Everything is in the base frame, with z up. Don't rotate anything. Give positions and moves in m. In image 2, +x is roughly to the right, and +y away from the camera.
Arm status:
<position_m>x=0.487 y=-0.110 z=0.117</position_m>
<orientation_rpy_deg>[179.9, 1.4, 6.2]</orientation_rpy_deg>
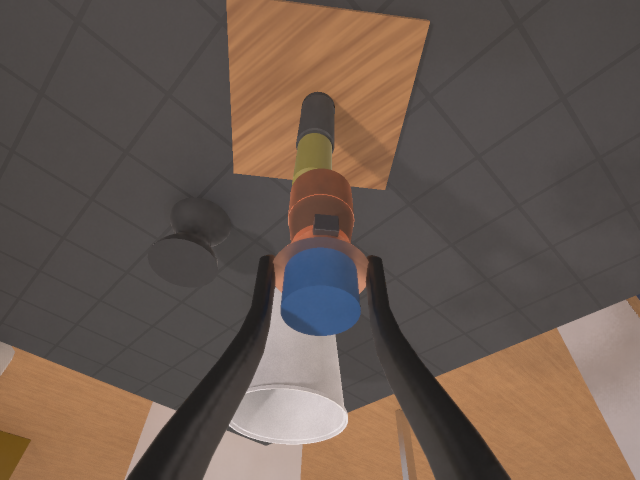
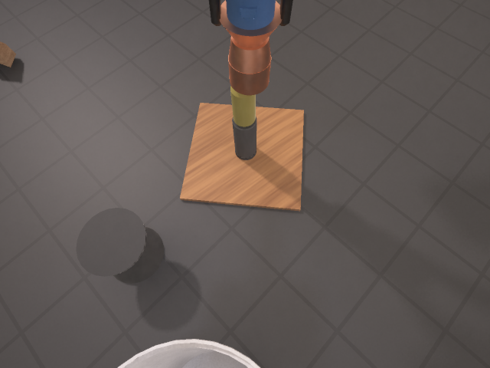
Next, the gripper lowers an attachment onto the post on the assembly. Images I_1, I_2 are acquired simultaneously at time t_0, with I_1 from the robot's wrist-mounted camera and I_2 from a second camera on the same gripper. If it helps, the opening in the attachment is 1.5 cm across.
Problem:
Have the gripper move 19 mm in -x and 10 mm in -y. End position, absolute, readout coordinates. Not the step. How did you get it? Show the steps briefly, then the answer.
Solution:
Now at x=0.487 y=-0.110 z=0.117
Move by x=-0.019 y=-0.010 z=0.000
x: 0.487 - 0.019 = 0.468
y: -0.110 - 0.010 = -0.120
z: 0.117 + 0.000 = 0.117
Answer: x=0.468 y=-0.120 z=0.117
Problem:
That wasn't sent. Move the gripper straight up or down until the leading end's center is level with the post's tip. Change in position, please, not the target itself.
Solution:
x=0.000 y=0.000 z=-0.004
